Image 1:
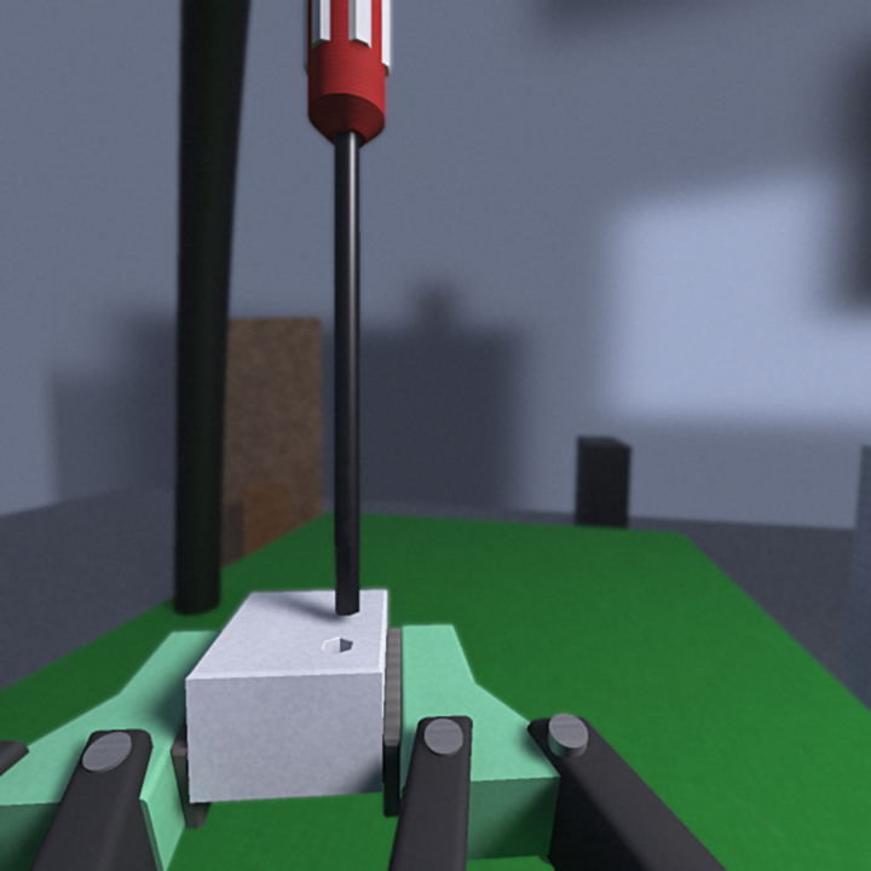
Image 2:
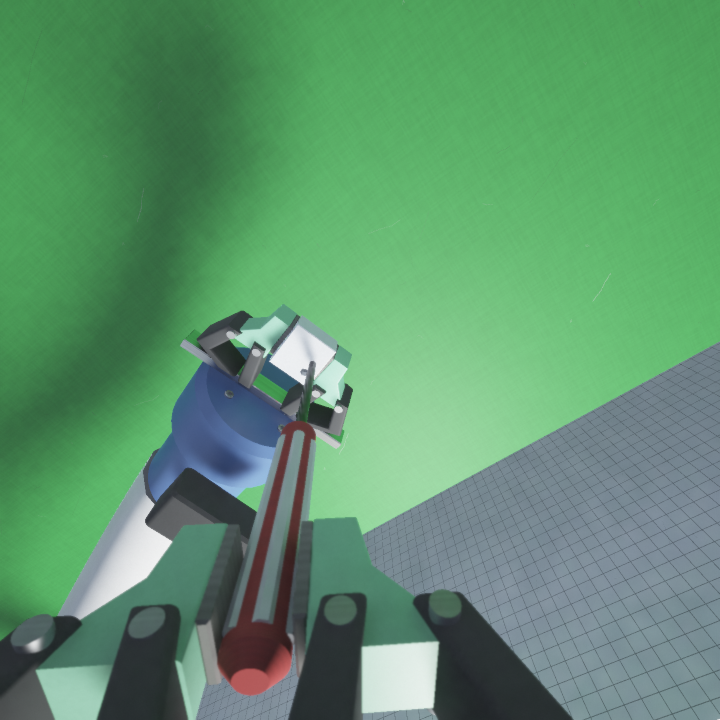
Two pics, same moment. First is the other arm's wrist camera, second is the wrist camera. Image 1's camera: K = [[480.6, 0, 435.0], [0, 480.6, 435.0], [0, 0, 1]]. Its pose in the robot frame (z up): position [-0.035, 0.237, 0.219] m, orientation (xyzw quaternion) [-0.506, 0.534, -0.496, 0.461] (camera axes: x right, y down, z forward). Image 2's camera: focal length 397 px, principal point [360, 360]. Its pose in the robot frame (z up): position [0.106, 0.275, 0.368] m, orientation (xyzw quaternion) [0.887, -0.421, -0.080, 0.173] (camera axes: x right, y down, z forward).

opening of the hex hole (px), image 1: [337, 645]
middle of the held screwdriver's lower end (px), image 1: [347, 612]
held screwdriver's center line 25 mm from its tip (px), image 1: [347, 442]
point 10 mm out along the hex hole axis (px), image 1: [337, 571]
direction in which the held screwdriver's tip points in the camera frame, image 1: [0.00, 1.00, 0.01]
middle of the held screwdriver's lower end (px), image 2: [312, 363]
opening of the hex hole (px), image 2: [303, 372]
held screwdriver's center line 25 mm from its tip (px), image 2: [308, 382]
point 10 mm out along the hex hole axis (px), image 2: [301, 380]
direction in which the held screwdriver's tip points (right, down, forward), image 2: [-0.05, -0.31, 0.95]
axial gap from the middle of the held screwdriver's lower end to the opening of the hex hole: 1 mm
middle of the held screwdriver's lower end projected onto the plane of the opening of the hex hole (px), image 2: [312, 362]
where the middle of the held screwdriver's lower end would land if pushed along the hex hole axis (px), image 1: [347, 621]

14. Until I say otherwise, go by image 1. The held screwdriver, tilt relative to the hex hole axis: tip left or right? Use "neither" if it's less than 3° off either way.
neither

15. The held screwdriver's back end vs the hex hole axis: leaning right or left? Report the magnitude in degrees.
0.3° right

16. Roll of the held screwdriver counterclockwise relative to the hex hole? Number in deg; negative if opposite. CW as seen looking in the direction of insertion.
17.9

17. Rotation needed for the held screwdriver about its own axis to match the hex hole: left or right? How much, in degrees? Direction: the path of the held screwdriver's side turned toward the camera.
17.9° left

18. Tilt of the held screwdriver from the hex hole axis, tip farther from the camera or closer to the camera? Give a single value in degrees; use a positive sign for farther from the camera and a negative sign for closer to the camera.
-4.4

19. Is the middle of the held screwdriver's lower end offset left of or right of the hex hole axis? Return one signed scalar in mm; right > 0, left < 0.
1

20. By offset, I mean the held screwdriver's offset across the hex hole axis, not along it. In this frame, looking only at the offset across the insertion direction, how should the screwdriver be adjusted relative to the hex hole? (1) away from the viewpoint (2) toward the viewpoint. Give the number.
2

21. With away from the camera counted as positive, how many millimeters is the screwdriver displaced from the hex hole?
7 mm

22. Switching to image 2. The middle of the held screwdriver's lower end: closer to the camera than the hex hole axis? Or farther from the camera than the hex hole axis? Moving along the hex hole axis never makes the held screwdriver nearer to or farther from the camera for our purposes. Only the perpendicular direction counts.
closer

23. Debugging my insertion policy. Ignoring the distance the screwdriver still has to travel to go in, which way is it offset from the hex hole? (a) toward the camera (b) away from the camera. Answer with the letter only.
a

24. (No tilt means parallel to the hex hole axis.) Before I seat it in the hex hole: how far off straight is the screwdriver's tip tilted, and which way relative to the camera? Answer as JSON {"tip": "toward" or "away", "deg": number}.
{"tip": "away", "deg": 4.1}

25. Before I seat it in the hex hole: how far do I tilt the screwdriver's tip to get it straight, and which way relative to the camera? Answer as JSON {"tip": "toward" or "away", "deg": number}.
{"tip": "toward", "deg": 4.1}
